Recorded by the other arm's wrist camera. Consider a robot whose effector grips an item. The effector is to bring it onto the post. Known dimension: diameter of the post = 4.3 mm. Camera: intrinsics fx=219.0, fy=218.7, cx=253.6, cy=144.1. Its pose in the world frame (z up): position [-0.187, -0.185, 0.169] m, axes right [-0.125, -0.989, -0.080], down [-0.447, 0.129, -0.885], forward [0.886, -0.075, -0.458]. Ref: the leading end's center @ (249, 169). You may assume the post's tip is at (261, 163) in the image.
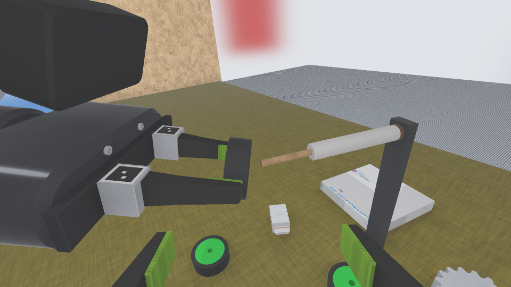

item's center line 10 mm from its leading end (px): (233, 167)
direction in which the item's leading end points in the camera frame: [1.00, 0.10, 0.02]
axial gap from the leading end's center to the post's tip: 8.7 mm
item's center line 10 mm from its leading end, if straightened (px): (233, 172)
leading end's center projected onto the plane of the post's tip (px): (262, 166)
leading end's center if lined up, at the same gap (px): (247, 166)

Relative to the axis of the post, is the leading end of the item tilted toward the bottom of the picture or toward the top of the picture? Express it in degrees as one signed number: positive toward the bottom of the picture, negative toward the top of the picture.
19

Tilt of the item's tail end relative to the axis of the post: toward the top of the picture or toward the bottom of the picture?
up

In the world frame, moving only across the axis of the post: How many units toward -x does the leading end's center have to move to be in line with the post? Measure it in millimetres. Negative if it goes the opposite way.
-3.0

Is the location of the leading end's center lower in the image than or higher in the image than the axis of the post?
lower

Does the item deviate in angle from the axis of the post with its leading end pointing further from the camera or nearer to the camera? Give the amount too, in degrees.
nearer, 10°

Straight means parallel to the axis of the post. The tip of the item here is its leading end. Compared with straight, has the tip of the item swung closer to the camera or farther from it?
closer

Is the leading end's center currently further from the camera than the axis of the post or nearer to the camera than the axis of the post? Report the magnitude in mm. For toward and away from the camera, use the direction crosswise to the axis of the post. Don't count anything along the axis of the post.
Unclear from this view: somewhere between 7.0 mm nearer and 5.0 mm further. A closer look or another angle would help.

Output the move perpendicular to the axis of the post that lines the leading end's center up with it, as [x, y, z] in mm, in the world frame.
[3.0, 0.5, 0.0]

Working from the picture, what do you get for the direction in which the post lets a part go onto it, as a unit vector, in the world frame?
[0.17, -0.99, 0.00]

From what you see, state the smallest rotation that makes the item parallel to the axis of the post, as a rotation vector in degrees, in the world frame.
[-10, -2, 19]
